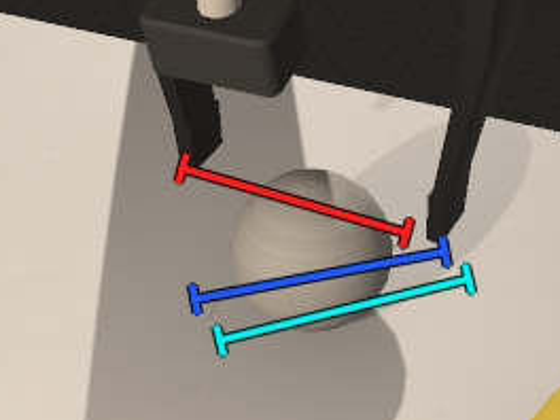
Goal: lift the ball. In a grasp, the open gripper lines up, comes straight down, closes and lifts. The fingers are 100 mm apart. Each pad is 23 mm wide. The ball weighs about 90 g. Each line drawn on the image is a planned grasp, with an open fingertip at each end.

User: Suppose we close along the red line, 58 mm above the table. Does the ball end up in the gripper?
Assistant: No.
